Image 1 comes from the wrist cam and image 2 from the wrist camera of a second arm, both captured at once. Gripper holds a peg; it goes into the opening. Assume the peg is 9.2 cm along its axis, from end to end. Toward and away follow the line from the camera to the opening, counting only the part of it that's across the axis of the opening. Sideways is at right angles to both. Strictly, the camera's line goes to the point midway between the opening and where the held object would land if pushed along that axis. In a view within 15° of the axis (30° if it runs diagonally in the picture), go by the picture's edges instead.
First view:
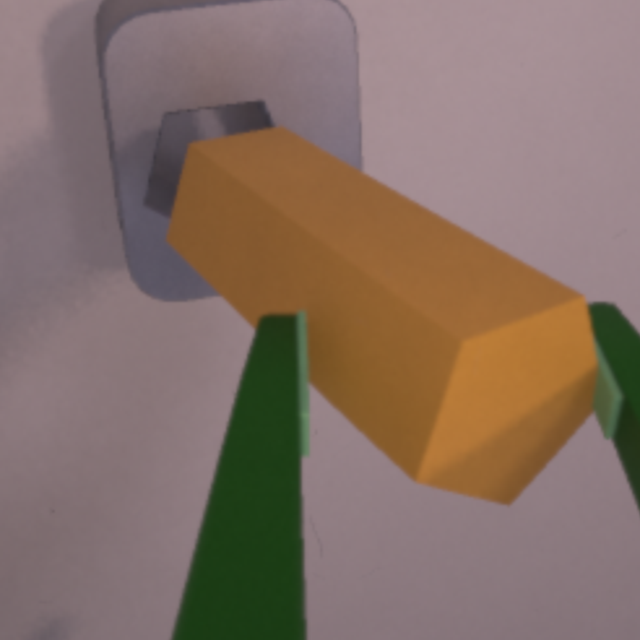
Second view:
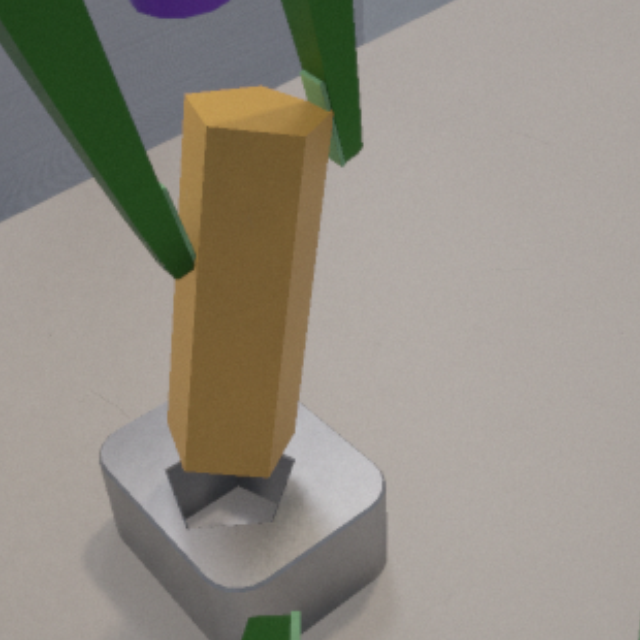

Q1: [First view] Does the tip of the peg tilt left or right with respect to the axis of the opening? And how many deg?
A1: 14 degrees left

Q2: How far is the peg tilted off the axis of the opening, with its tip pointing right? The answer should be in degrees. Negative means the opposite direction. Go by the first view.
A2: -14

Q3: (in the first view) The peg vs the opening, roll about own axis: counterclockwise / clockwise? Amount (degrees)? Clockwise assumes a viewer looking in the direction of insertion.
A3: 3 degrees clockwise

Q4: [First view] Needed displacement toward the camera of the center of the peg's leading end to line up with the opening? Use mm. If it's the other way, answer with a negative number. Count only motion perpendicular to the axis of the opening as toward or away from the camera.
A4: 1

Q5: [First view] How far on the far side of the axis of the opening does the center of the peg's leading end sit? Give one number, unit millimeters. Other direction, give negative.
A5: 1
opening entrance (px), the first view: (219, 170)
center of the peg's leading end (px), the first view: (239, 199)
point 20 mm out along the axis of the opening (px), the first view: (236, 207)
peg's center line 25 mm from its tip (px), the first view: (294, 242)
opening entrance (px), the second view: (230, 480)
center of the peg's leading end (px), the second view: (230, 440)
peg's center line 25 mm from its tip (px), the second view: (237, 360)
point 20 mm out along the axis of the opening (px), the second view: (222, 429)
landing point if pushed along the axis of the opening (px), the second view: (235, 479)
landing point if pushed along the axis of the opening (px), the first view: (226, 172)
